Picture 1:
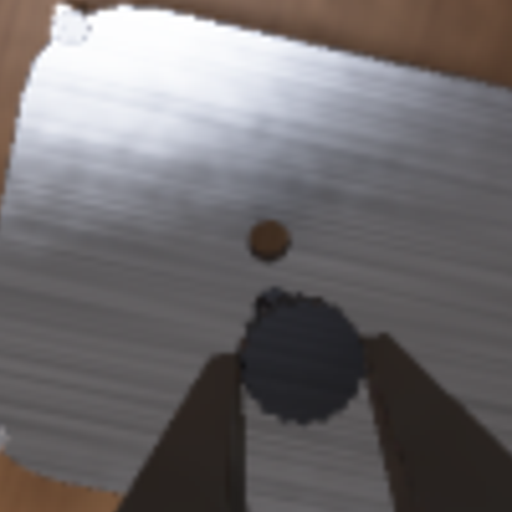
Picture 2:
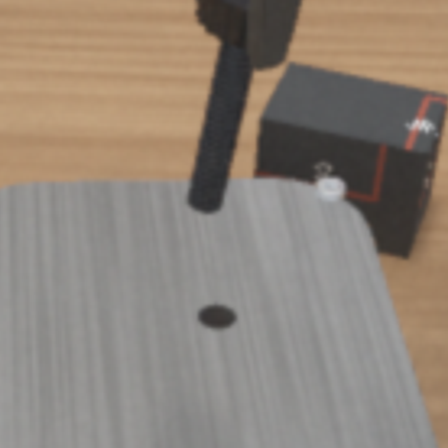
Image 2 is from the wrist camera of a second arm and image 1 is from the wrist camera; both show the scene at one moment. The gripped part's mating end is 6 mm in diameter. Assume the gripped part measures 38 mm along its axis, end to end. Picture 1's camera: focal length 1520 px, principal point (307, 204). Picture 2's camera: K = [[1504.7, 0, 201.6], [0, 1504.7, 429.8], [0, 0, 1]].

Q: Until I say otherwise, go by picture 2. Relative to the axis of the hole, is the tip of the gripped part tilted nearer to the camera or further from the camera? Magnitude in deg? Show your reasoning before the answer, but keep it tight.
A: If it were straight, the gripped part would be seen about 55° from end-on
It's seen about 54° from end-on
Its tail end leans 55 - 54 = 1° nearer to the camera, so its tip points further from the camera
=> further, 1 deg
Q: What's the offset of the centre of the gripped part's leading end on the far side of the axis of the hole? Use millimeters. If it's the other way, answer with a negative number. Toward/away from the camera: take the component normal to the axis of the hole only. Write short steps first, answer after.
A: Picture 2: tip at (204, 203), hole at (217, 316)
Picture 1: tip at (274, 308), hole at (269, 241)
Let g be the gap along the axis, d the offset away from picture 2's camera, and s the offset to the right in picture 2
s ≈ -3.4 mm
In picture 2 it looks 17.5 mm out along the axis: 0.78 g + 0.63 d + 0.01 s = 17.5
In picture 1 it looks 0.0 mm across the axis (right is positive): -0.9 d + 0.44 s = 0.0
Solving: g = 23.8 mm, d = -1.7 mm
=> -1.7
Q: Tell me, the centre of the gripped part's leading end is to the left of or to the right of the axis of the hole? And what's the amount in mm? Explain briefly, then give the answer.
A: Tip at (204, 203), hole at (217, 316)
Gap along the axis ≈ 23.9 mm
Pushed straight in, it lands at (196, 321)
Its miss has a component of 20.4 px to the left
Scale that way ≈ 5.96 px/mm
Offset = 20.4 / 5.96 = 3.4 mm
=> left, 3.4 mm
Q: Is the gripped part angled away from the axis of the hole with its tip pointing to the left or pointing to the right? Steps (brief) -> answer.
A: Tip at (204, 203)
30 mm back along its center line: (242, 35)
If it were straight, that would be at (216, 29)
The difference has a component of 26.3 px to the right
At about 7.02 px/mm, that's 26.3 / 7.02 = 3.7 mm
Its tail end leans asin(3.7 / 30) = 7° that way, so its tip points to the left
=> left
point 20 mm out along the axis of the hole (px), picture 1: (271, 274)
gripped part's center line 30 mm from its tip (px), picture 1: (296, 350)
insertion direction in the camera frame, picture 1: [-0.04, -0.21, 0.98]
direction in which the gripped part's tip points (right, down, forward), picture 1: [-0.11, -0.10, 0.99]
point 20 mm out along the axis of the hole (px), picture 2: (224, 219)
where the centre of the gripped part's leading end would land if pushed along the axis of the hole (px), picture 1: (271, 265)
